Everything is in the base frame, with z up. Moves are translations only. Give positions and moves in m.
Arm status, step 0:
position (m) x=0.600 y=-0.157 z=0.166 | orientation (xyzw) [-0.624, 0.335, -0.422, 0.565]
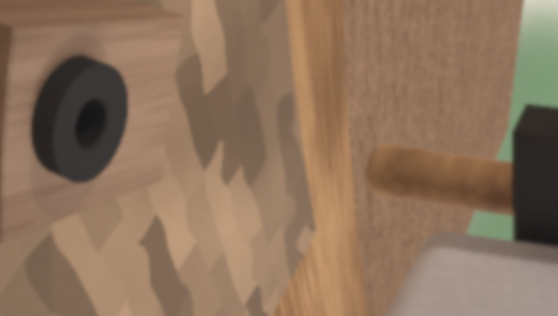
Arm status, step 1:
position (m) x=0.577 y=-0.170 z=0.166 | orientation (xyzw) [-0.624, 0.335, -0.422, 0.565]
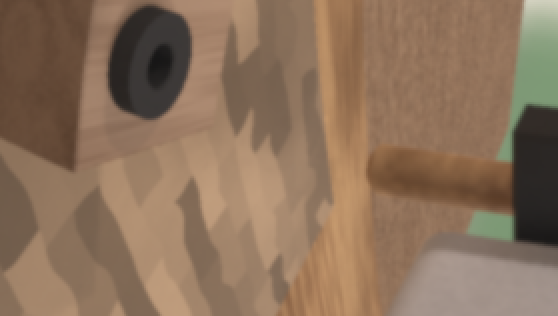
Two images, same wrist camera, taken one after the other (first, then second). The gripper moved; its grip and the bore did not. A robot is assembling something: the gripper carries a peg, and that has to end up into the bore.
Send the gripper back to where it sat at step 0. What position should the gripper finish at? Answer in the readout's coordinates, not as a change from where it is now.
x=0.600 y=-0.157 z=0.166
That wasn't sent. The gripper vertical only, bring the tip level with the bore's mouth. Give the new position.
x=0.577 y=-0.170 z=0.106
